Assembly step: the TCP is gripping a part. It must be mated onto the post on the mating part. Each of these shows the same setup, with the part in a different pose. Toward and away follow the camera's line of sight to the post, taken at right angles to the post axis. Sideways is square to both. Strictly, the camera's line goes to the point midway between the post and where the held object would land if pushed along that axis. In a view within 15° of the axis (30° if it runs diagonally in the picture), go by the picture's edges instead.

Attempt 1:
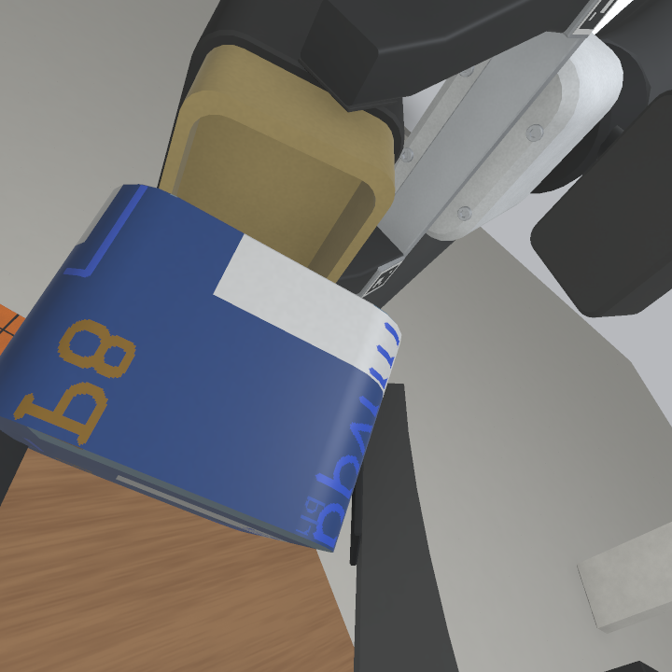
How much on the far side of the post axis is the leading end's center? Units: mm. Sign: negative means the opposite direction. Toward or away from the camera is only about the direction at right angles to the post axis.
-0.2

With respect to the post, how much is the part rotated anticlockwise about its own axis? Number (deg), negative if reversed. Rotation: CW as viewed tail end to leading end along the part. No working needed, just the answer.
-1

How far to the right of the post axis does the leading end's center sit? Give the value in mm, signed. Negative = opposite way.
-0.4

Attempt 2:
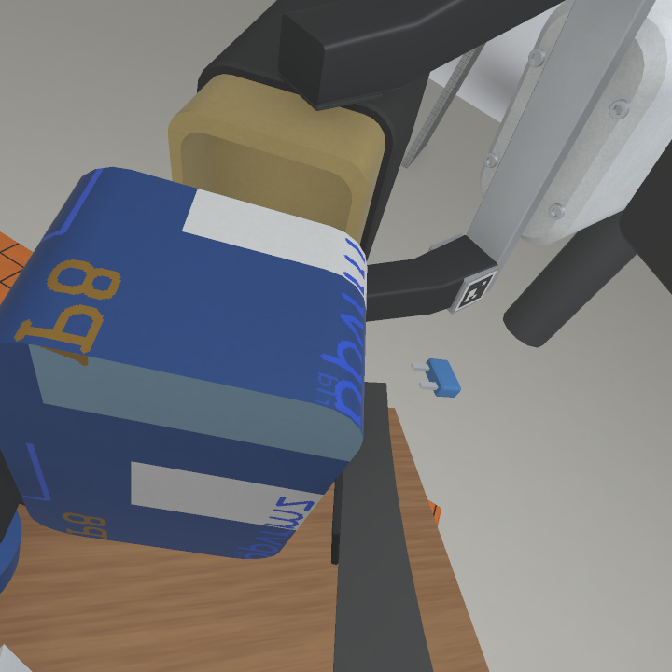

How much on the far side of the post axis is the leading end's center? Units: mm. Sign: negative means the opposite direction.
-2.6

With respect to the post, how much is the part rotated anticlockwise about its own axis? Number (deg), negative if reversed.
-8

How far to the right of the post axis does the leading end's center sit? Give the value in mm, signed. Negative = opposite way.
-1.1
